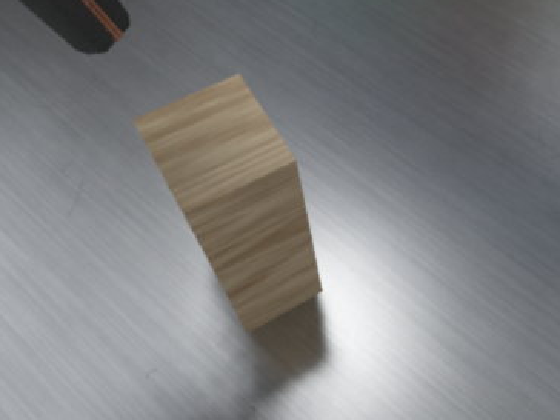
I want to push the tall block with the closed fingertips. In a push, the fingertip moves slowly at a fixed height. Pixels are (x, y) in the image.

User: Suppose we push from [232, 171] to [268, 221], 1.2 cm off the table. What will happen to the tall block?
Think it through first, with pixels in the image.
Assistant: In the image, it goes mostly down.
The center of mass is at [243, 219]. Projected to the push's height, it's at [259, 260].
The push's line passes right of the center of mass.
Pushing down, right of the center of mass, turns it clockwise.
Answer: It slides, and turns clockwise by about 10° (seen from above).
